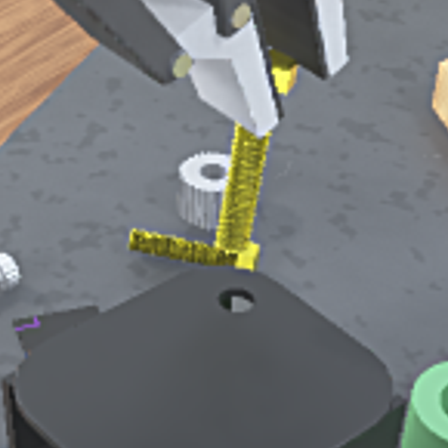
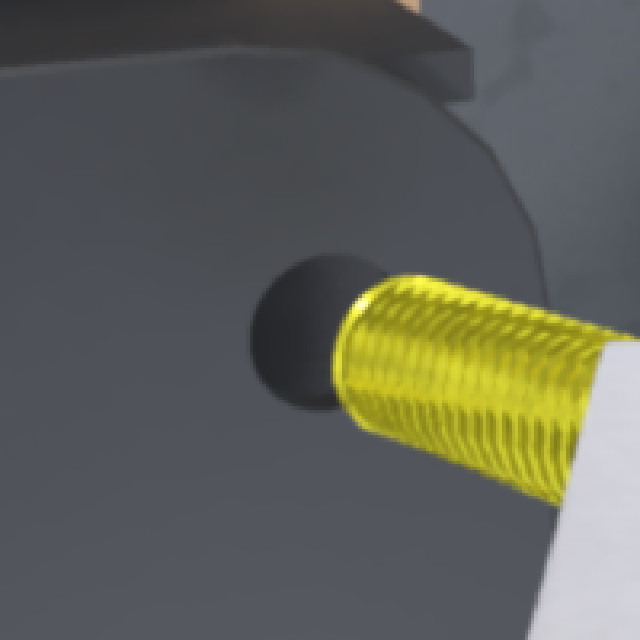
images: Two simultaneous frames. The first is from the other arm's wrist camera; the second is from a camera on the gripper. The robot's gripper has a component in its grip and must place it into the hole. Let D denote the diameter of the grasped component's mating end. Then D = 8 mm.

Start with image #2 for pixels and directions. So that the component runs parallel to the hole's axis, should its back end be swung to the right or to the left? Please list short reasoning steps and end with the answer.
Tip at (400, 353)
10 mm back along its center line: (507, 390)
If it were straight, that would be at (461, 419)
The difference has a component of 48.7 px to the right
At about 20.94 px/mm, that's 48.7 / 20.94 = 2.3 mm
Its back end leans asin(2.3 / 10) = 13° that way, so its tip points to the left
Answer: left
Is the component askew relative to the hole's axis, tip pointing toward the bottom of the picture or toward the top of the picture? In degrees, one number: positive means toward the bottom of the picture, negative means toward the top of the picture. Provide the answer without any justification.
5
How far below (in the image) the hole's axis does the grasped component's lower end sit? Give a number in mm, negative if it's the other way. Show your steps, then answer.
Tip at (400, 353), hole at (328, 332)
Gap along the axis ≈ 14.0 mm
Pushed straight in, it lands at (328, 276)
Its miss has a component of 56.1 px toward the top of the picture
Scale that way ≈ 18.01 px/mm
Offset = 56.1 / 18.01 = 3.1 mm
Answer: -3.1
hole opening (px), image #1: (236, 300)
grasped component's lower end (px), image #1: (231, 246)
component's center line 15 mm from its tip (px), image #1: (242, 185)
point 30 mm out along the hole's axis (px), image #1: (244, 195)
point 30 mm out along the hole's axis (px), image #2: (502, 532)
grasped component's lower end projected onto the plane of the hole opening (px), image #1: (228, 293)
